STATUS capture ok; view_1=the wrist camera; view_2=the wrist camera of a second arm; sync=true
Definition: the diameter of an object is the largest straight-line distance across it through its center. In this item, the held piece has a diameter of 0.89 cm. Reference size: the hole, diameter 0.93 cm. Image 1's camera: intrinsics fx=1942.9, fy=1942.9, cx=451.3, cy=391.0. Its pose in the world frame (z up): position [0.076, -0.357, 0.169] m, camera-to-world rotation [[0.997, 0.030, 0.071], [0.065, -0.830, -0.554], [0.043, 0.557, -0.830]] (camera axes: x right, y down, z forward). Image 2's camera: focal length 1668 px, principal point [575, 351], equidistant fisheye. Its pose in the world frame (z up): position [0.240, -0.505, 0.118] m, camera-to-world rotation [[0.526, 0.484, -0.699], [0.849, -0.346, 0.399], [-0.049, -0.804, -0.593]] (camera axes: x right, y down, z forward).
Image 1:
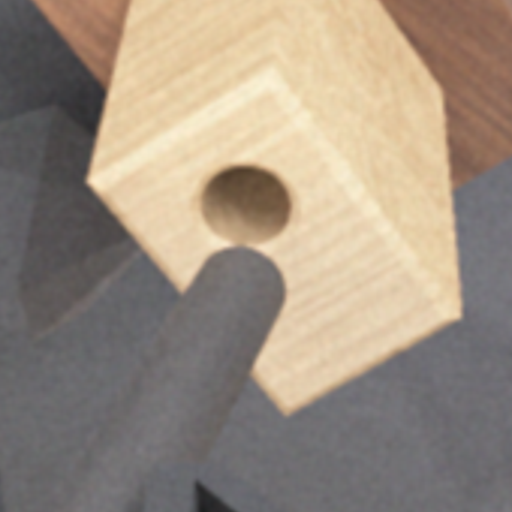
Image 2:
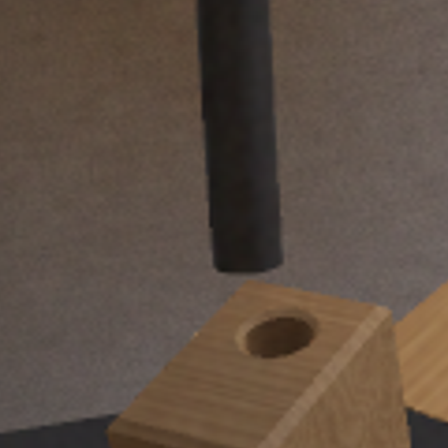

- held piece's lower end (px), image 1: [241, 289]
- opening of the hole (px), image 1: [245, 210]
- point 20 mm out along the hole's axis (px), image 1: [235, 314]
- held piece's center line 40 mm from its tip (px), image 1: [136, 471]
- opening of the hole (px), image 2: [277, 332]
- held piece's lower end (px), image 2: [248, 262]
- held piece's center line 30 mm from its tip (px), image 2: [234, 27]
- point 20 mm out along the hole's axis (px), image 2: [253, 200]
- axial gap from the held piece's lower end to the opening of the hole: 11.8 mm
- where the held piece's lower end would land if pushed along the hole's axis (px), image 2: [262, 338]
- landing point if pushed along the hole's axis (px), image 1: [246, 229]
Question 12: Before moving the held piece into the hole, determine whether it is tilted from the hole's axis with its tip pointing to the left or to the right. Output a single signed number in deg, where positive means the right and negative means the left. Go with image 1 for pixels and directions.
10
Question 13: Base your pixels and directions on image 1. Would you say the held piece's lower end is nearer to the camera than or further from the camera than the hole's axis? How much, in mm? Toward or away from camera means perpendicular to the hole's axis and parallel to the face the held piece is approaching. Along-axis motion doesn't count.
further, 2.1 mm
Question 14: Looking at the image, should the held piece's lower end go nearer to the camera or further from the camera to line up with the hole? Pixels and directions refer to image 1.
nearer
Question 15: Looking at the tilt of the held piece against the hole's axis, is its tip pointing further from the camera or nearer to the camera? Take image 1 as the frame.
further
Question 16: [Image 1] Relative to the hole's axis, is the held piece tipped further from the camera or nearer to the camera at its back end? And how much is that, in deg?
nearer, 9°
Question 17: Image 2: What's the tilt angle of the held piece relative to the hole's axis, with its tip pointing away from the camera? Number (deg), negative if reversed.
-12
